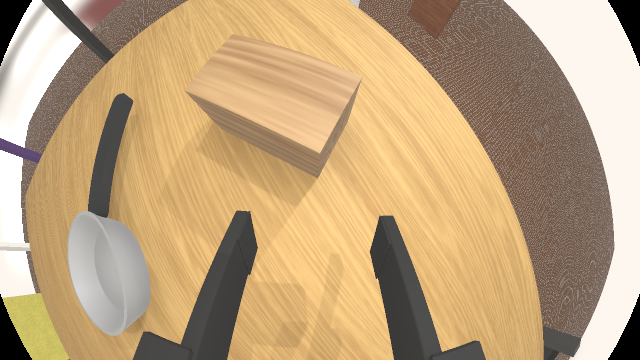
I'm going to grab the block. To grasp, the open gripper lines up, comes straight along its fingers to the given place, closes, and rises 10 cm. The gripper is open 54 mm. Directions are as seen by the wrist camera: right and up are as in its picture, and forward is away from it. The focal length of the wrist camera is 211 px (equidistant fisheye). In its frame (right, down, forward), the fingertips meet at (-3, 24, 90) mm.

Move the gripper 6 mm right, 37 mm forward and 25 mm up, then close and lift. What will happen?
A finger catches its edge, and pushes it aside.

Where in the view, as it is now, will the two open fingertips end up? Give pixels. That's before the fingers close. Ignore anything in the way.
(281, 176) and (369, 179)

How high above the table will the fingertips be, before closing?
29 mm

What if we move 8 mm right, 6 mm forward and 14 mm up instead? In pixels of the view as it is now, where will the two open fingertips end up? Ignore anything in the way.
(274, 198) and (388, 201)

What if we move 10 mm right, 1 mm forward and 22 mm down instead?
(279, 275) and (391, 275)

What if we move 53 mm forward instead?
(277, 212) and (355, 215)

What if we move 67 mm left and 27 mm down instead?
(154, 265) and (234, 283)

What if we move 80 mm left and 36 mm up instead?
(133, 158) and (204, 157)

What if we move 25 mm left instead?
(206, 227) and (318, 235)

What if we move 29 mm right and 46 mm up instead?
(319, 126) and (431, 135)

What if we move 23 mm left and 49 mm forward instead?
(244, 212) and (322, 216)
